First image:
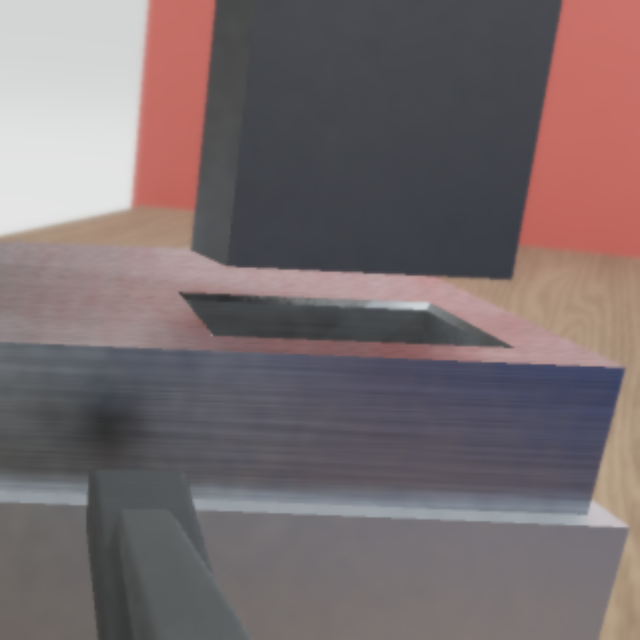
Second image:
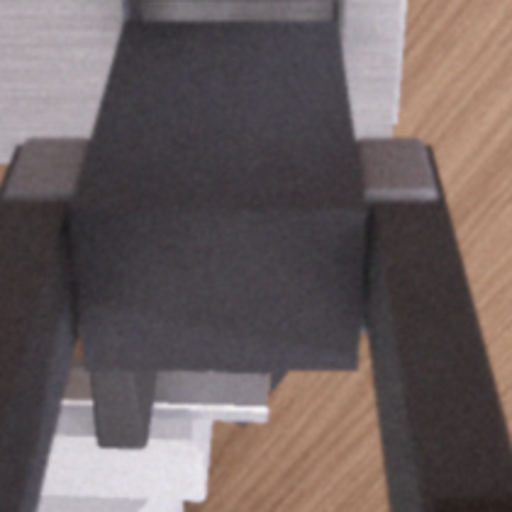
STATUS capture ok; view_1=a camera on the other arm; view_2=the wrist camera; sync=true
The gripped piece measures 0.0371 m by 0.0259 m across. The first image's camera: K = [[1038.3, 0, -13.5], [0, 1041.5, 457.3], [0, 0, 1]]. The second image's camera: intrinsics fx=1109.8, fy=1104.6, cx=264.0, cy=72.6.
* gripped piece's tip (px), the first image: (337, 264)
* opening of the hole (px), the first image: (331, 317)
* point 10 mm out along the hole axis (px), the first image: (342, 247)
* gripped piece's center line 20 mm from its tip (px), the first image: (358, 115)
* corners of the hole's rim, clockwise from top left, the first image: (185, 293), (427, 303), (504, 345), (219, 334)
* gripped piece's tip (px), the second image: (231, 87)
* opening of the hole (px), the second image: (234, 66)
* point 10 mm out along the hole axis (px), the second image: (232, 95)
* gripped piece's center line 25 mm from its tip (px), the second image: (227, 159)
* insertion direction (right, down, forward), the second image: [0.01, -0.51, 0.86]
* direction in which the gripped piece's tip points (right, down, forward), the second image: [0.00, -0.44, 0.90]
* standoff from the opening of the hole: 8 mm
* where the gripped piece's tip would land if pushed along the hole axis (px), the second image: (233, 65)
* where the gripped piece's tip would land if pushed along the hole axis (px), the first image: (329, 317)
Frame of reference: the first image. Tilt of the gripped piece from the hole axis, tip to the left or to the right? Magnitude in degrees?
right, 1°
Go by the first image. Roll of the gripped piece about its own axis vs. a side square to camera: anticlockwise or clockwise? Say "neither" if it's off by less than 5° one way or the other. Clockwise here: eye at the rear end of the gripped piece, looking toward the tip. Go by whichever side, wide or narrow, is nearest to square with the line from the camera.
anticlockwise
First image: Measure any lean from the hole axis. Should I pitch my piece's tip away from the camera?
Yes.
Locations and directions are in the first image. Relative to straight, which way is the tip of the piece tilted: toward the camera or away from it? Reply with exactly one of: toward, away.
toward
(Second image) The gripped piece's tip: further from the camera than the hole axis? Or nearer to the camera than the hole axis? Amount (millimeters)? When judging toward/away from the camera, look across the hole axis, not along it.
0 mm
